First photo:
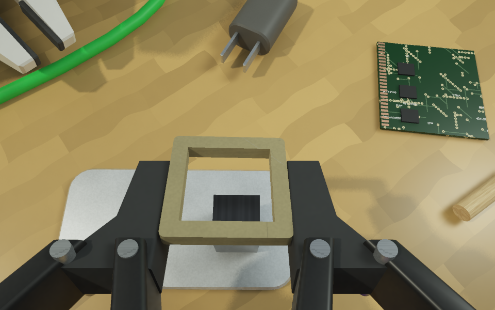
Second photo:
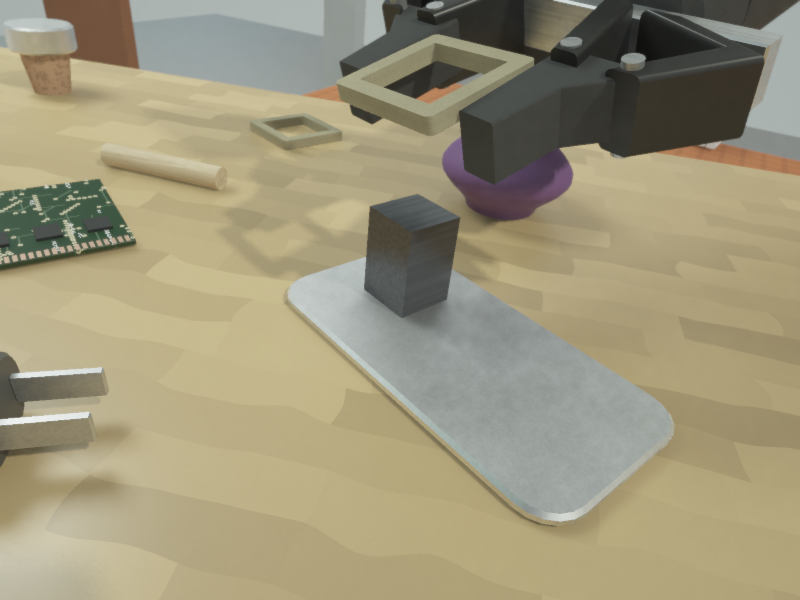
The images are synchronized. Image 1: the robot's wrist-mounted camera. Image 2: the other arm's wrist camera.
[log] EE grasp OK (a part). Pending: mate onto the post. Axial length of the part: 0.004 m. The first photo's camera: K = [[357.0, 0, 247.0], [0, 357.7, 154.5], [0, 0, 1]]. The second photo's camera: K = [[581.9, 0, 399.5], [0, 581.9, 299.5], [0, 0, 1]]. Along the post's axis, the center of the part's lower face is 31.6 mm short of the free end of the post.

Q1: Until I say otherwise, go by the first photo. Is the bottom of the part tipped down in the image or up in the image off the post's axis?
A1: down

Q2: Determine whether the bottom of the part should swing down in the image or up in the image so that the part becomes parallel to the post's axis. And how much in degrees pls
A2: 17 deg up

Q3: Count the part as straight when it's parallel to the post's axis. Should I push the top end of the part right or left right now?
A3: Left

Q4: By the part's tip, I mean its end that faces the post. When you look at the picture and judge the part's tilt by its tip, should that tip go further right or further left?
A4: The tip should go further right.

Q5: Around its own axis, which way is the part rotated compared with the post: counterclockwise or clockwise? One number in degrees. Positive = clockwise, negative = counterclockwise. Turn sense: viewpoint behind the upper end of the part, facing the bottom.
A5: 0

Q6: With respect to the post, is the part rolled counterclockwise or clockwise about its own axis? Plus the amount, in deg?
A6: 0 deg
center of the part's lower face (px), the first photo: (228,190)
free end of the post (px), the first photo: (236,217)
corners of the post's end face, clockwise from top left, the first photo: (213,194), (259,195), (260,241), (211,241)
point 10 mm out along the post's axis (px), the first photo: (235,210)
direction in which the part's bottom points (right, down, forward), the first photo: [-0.04, 0.64, 0.77]
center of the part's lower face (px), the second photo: (434,89)
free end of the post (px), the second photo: (415,211)
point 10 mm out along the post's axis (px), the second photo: (419,175)
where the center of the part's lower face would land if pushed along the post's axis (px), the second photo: (419,214)
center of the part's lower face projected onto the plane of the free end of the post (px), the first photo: (231,217)

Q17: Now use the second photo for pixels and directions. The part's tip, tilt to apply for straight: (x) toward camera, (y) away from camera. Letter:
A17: x

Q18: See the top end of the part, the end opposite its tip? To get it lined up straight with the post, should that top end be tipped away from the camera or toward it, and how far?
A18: Away from the camera, 11 degrees.

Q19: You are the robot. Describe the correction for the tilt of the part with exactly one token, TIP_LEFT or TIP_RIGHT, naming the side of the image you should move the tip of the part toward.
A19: TIP_LEFT
